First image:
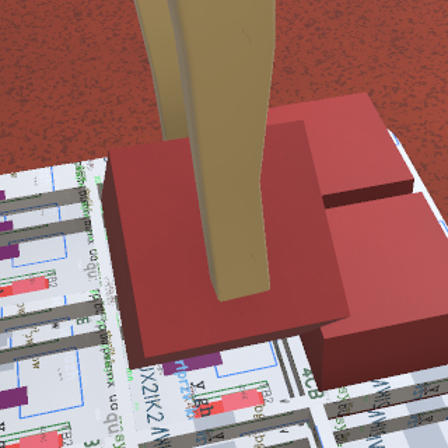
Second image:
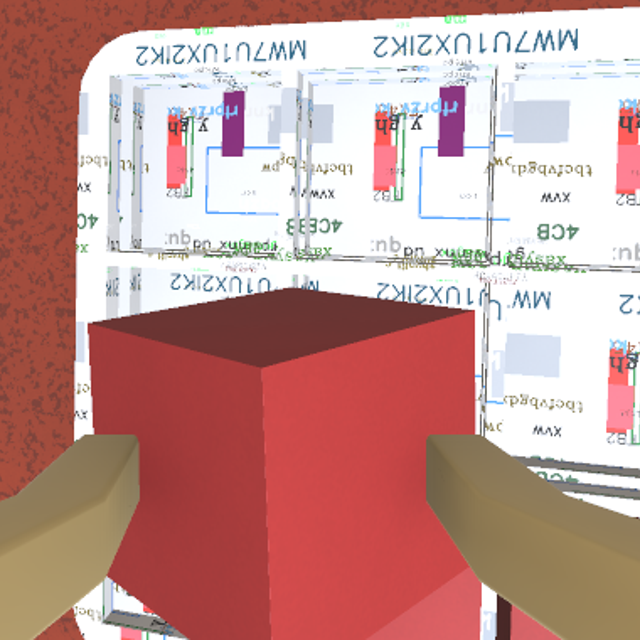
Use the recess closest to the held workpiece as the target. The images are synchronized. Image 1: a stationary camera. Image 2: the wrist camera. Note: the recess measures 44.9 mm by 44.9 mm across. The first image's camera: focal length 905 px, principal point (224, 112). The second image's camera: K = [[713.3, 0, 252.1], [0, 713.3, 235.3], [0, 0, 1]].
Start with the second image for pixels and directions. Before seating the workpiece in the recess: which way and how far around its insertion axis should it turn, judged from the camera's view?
clockwise 2°
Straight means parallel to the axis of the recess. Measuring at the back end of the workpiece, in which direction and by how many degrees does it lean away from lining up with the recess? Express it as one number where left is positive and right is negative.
+33°
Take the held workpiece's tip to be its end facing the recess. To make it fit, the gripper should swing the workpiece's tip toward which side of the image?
Left
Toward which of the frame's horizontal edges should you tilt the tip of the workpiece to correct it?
Toward the bottom edge
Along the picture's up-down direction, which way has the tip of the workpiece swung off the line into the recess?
Upward
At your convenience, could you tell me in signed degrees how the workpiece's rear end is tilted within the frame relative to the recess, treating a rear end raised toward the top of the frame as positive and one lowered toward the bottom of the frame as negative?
-3°
